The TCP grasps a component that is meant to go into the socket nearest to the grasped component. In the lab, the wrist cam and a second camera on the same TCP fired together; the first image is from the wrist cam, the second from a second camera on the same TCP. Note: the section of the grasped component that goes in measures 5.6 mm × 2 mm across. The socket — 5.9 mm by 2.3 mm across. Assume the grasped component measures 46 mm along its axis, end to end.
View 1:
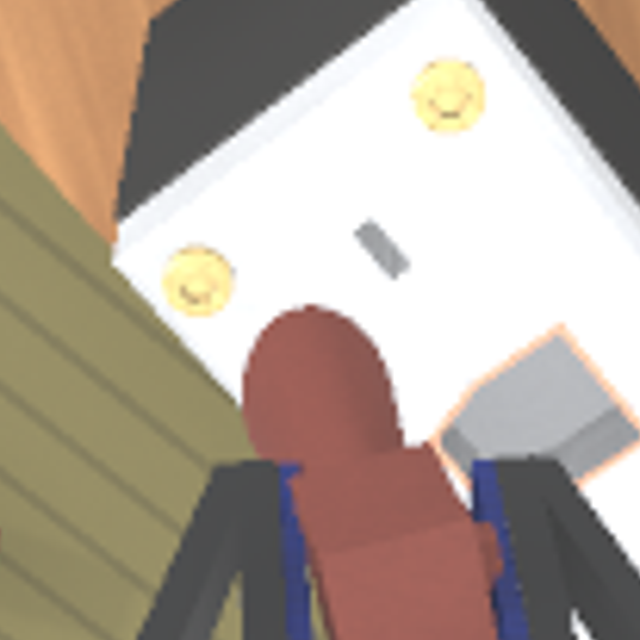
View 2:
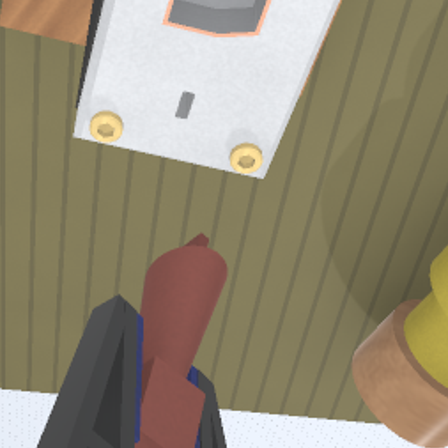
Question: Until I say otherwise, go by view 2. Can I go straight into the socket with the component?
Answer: No. Swing the component's back end 9.8 deg to the right and 3.4 deg away from the viewer, pivoting on its tip. Roll it 26.3 deg anticlockwise, as seen from its back end. Shift the component 2 mm to the left and 7 mm toward the viewer. Then guide it straight in.
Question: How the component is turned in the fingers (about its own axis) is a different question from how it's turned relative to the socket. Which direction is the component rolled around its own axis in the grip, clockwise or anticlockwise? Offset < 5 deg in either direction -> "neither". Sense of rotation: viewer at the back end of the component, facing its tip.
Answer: anticlockwise
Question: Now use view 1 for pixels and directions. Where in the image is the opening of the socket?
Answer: [382, 250]
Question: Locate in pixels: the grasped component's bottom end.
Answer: [301, 366]
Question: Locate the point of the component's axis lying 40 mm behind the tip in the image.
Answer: [396, 581]
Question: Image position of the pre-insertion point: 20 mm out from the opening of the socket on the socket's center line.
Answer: [389, 346]
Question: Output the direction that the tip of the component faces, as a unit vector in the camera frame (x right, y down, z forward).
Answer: [-0.13, -0.40, 0.91]
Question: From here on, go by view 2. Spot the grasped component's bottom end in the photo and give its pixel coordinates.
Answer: [194, 244]
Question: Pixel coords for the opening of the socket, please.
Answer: [184, 105]
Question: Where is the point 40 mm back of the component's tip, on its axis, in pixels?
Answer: [144, 428]
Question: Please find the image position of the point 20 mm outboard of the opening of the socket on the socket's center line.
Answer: [184, 172]
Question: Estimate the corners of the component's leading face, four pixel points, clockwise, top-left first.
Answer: [179, 248], [201, 231], [210, 239], [187, 255]
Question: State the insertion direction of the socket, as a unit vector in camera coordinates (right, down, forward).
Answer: [0.04, -0.66, 0.75]
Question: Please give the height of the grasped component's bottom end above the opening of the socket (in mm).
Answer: 30 mm
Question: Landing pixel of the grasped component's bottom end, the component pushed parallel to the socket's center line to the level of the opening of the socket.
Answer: [194, 138]
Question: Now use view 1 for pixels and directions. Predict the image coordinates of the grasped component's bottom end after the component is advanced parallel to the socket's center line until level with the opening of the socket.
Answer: [302, 219]
